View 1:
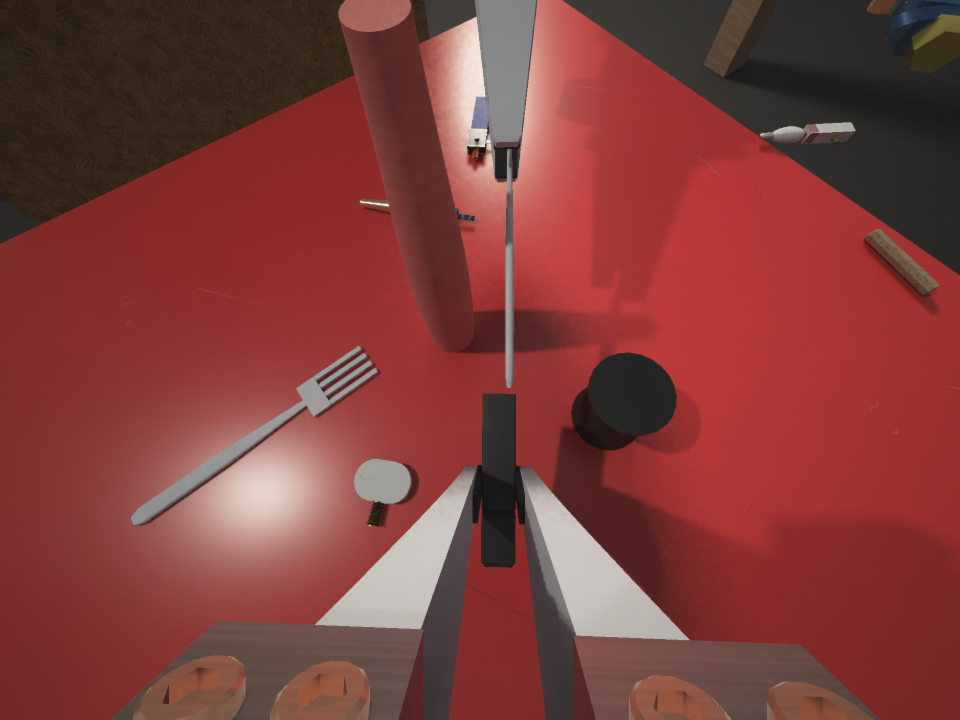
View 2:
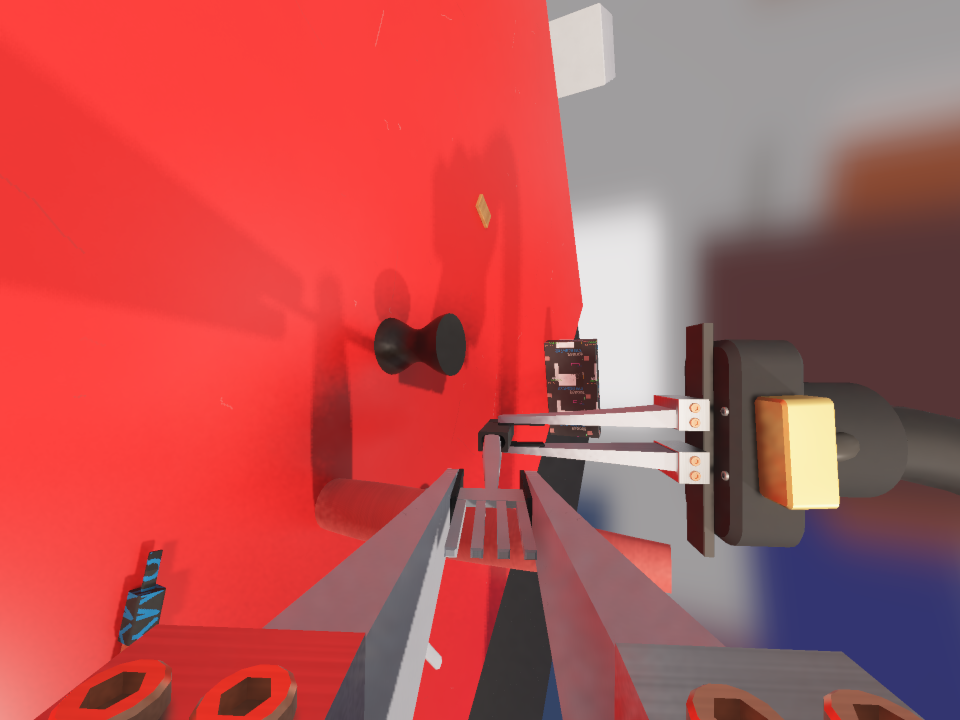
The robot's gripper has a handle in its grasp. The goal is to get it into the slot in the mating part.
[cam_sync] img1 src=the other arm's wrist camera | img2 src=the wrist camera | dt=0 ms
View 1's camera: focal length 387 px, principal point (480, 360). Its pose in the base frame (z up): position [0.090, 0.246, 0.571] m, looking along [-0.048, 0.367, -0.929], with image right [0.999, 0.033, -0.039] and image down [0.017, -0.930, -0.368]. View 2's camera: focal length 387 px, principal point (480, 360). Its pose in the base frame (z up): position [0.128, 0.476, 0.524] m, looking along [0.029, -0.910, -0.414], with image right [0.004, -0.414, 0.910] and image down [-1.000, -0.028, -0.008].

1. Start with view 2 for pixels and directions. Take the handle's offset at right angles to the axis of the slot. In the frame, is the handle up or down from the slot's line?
It's up from the line in the frame.
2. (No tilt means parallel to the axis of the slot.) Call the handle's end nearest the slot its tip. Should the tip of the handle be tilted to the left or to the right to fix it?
The tip should be tilted to the right.
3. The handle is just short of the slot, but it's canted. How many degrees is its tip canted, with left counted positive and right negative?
+6°
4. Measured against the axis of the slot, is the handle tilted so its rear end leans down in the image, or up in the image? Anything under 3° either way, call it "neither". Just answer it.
neither
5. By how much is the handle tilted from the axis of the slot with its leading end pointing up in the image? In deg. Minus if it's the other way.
0
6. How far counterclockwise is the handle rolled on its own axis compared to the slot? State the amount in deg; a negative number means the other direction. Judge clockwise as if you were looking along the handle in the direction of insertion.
-1
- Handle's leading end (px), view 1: (509, 387)
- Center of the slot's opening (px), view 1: (499, 393)
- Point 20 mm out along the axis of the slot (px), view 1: (499, 335)
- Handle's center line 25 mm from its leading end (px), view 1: (509, 313)
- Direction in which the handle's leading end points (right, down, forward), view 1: [0.00, 1.00, 0.02]
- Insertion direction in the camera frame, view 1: [-0.01, 1.00, -0.10]
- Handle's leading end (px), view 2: (492, 436)
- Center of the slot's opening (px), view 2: (492, 442)
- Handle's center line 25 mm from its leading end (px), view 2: (492, 446)
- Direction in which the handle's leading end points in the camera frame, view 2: [0.03, 0.01, 1.00]
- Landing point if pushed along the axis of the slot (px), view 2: (492, 435)
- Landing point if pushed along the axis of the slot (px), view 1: (509, 394)
